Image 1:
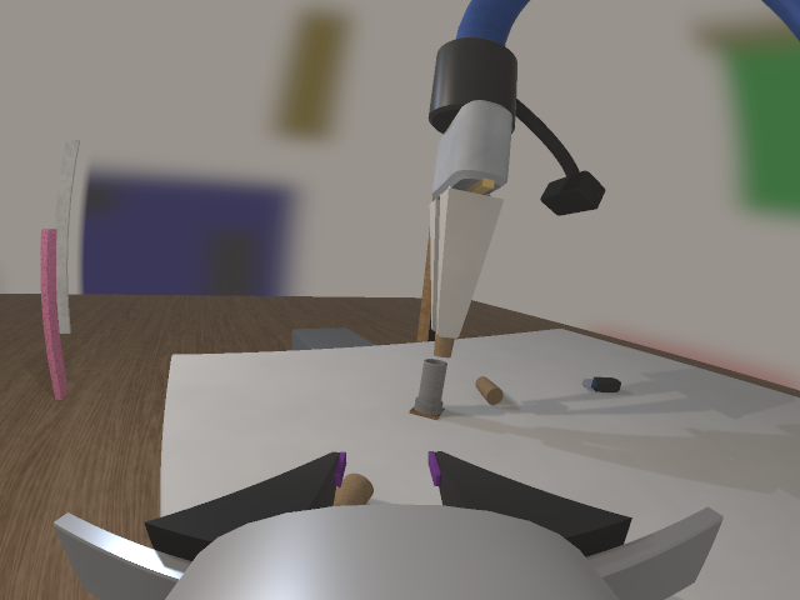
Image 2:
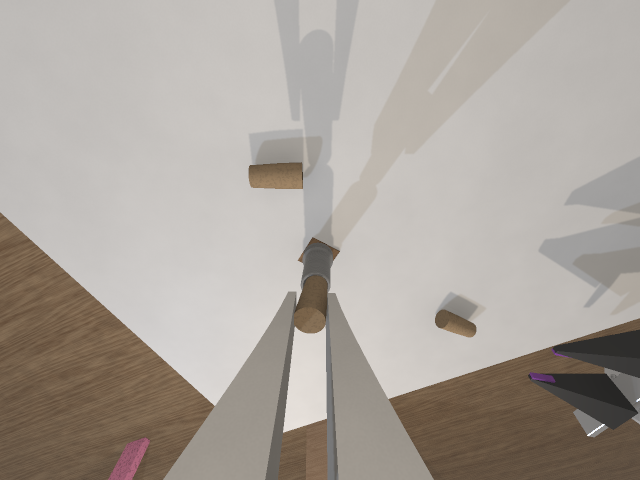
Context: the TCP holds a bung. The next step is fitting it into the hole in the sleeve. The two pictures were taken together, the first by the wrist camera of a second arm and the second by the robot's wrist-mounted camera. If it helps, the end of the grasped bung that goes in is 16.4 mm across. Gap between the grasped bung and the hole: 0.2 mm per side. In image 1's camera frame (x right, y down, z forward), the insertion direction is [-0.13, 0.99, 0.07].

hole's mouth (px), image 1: (435, 361)
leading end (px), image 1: (442, 356)
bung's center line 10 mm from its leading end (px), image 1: (443, 344)
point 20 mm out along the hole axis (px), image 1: (439, 338)
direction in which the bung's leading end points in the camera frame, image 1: [-0.13, 0.99, 0.00]
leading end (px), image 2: (316, 285)
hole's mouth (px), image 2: (315, 286)
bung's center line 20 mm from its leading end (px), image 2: (312, 304)
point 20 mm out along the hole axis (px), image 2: (313, 304)
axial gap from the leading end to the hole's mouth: 5.6 mm
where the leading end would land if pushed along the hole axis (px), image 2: (316, 280)
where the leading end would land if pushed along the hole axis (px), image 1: (441, 362)
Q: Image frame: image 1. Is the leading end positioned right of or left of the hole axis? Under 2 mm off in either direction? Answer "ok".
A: right
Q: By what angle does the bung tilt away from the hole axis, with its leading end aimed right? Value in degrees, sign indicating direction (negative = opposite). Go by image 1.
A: 1
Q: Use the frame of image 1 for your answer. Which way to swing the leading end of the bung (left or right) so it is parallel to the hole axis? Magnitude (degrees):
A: left, 1 deg
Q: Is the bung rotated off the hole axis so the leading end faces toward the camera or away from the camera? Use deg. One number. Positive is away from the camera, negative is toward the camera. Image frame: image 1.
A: -4
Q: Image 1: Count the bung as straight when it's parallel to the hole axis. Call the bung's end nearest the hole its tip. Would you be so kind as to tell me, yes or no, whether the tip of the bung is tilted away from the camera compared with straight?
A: No
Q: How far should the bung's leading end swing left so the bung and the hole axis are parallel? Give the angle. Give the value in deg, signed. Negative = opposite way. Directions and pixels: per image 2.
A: 4
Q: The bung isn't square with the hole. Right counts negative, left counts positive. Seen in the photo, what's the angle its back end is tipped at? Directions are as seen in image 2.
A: 4°
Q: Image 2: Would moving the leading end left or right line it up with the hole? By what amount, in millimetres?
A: left, 0.5 mm
